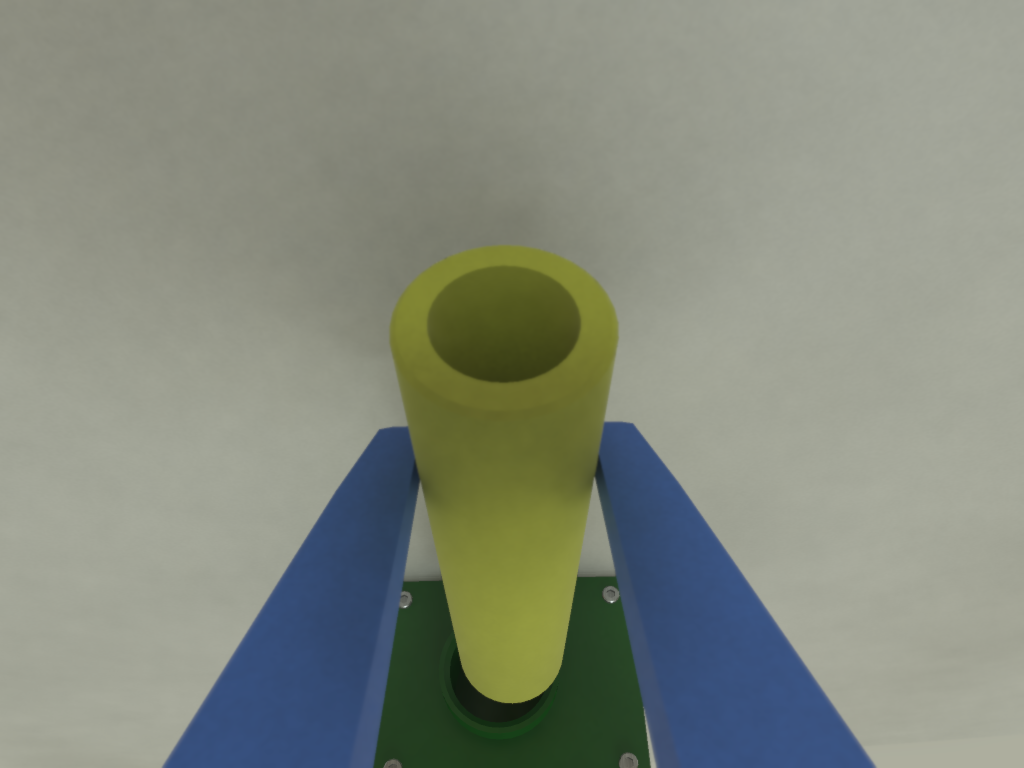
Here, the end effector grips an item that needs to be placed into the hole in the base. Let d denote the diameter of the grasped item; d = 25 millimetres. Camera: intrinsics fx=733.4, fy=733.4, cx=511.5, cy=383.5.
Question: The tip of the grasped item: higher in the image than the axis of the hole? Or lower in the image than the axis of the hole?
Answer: higher
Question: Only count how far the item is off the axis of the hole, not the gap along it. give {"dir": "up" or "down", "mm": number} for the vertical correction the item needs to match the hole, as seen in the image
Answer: {"dir": "down", "mm": 1.5}
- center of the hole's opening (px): (499, 667)
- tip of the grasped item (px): (511, 648)
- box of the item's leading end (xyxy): [460, 597, 563, 702]
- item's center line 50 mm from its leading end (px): (509, 569)
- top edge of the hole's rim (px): (499, 617)
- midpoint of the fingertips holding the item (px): (506, 437)
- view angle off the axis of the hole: 15 deg
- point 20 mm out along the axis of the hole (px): (497, 643)
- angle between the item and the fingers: 61 deg
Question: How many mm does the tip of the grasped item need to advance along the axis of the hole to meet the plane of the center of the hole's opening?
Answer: Unclear from nearly end-on: about 4 to 25 mm. A look from the side would settle it.
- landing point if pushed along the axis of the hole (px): (511, 661)
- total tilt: 0 deg
